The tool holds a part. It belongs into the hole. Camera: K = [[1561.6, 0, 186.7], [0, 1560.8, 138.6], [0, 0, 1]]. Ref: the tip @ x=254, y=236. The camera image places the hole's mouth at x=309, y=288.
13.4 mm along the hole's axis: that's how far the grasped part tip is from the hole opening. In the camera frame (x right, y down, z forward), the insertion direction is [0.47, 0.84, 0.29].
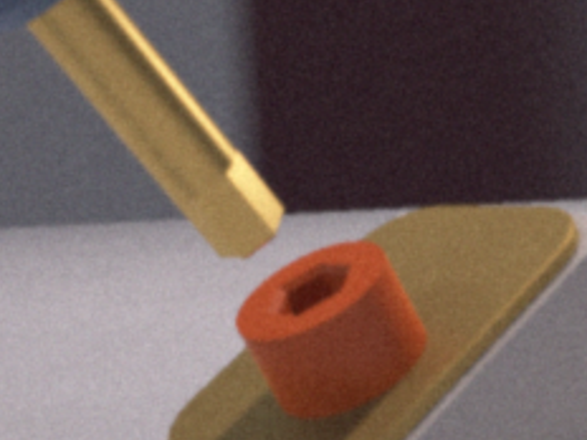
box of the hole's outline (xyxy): [275, 267, 343, 310]
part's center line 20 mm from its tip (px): x=149, y=108
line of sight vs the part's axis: 64 degrees
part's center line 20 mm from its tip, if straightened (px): x=172, y=87
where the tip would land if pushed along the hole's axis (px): x=306, y=330
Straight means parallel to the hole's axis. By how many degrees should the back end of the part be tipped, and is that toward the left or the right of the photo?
9°, toward the right.
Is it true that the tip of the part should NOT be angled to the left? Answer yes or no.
no
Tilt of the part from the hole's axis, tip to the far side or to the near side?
far side
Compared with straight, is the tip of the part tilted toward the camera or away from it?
The tip is tilted 5° away from the camera.
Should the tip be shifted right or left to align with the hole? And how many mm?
3 mm right
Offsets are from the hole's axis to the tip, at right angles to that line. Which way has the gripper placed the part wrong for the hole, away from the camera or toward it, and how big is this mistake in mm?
Toward the camera, 10 mm.
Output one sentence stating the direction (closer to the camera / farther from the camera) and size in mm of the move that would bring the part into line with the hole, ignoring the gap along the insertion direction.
Move it 10 mm farther from the camera.
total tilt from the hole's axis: 11 degrees
